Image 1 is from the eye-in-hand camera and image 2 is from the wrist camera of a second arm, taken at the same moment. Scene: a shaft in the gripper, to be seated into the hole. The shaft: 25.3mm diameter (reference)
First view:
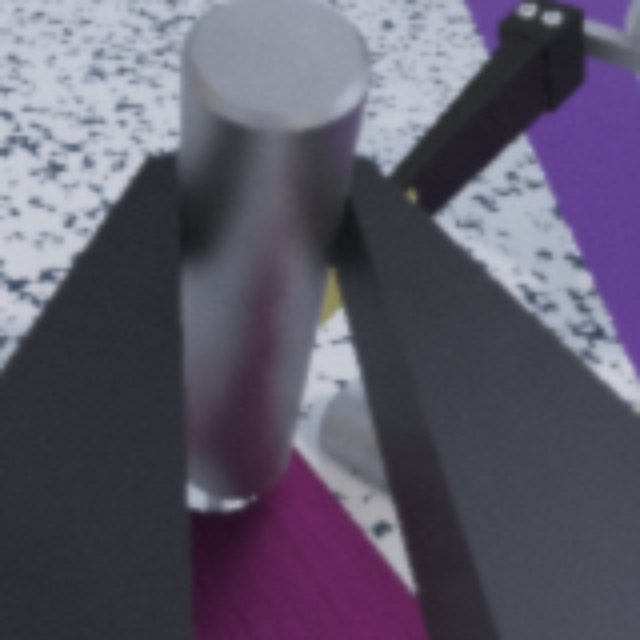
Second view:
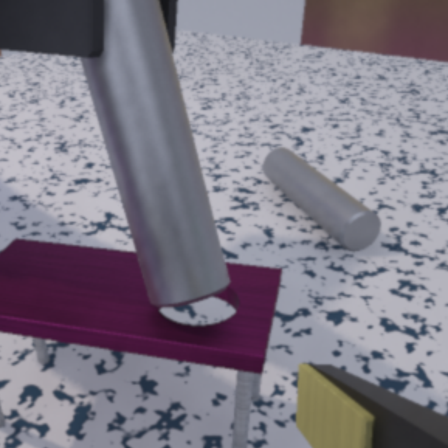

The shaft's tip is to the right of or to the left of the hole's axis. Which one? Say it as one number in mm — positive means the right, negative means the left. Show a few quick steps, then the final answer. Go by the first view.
Lower end at (231, 447), hole at (205, 466)
Gap along the axis ≈ 4.9 mm
Pushed straight in, it lands at (228, 464)
Its miss has a component of 22.4 px to the right
Scale that way ≈ 4.66 px/mm
Offset = 22.4 / 4.66 = 4.8 mm
Final answer: 4.8
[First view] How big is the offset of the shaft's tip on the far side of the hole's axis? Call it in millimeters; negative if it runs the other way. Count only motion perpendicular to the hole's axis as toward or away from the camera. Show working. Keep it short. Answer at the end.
The first view: lower end at (231, 447), hole at (205, 466)
The second view: lower end at (191, 295), hole at (197, 300)
Let g be the gap along the axis, d the offset away from the first view's camera, and s the offset to the right in the first view
s ≈ 4.8 mm
In the first view it looks 5.0 mm out along the axis: 0.76 g + 0.65 d - 0.01 s = 5.0
In the second view it looks 1.4 mm out along the axis: 0.83 g - 0.4 d - 0.38 s = 1.4
Solving: g = 4.9 mm, d = 2.1 mm
Final answer: 2.1
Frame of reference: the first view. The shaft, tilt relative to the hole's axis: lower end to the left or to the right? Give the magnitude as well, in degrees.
right, 2°
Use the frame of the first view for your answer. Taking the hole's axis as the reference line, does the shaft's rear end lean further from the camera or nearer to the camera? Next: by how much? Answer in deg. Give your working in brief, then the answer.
If it were straight, the shaft would be seen about 51° from end-on
It's seen about 25° from end-on
Its rear end leans 51 - 25 = 26° nearer to the camera, so its lower end points further from the camera
Final answer: nearer, 26°
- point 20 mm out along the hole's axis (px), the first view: (218, 391)
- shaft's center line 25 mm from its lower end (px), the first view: (238, 391)
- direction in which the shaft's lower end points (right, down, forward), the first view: [0.00, 0.61, 0.79]
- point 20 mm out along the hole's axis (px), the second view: (198, 244)
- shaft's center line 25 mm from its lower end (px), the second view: (169, 216)
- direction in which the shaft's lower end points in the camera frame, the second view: [0.27, 0.94, 0.22]
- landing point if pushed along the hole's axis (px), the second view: (191, 308)
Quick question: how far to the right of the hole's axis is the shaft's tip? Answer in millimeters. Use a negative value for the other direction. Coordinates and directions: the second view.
-2.1
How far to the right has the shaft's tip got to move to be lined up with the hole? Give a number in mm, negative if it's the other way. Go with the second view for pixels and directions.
2.1
